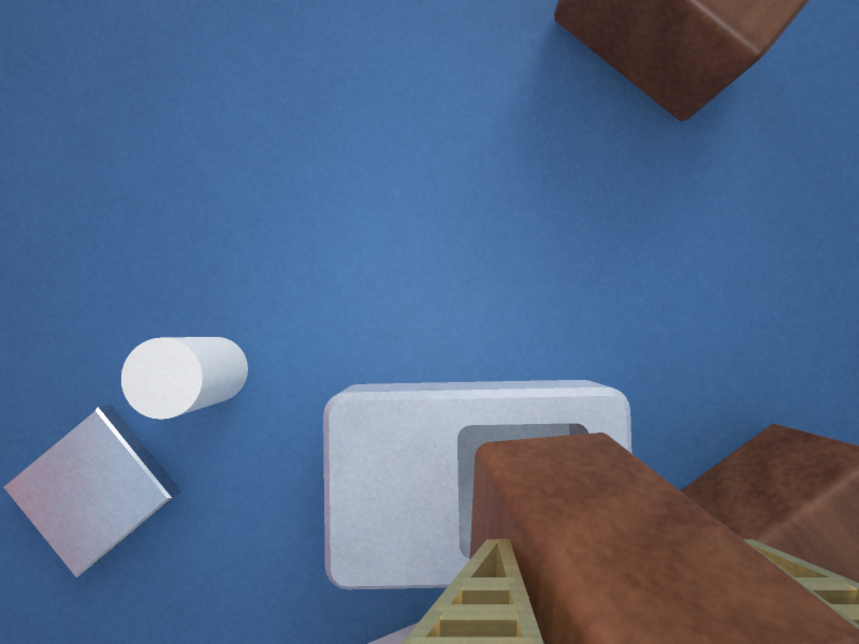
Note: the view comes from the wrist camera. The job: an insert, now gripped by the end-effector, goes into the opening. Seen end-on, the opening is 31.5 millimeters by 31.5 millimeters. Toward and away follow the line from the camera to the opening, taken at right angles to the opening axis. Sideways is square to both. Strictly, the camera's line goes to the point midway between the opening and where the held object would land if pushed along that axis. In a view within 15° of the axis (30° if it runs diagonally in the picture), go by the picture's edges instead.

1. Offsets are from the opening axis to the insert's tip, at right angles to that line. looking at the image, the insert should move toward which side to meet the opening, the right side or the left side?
the left side
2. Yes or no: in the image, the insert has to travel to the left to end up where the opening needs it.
Yes
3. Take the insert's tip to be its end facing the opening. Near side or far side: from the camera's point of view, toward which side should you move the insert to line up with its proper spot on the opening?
Far side
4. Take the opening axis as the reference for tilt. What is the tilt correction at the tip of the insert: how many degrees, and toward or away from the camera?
18° away from the camera
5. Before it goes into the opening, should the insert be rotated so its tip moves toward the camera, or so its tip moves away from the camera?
It should be rotated so its tip moves away from the camera.
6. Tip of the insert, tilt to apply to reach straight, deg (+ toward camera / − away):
-18°
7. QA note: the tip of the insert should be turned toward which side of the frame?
Right
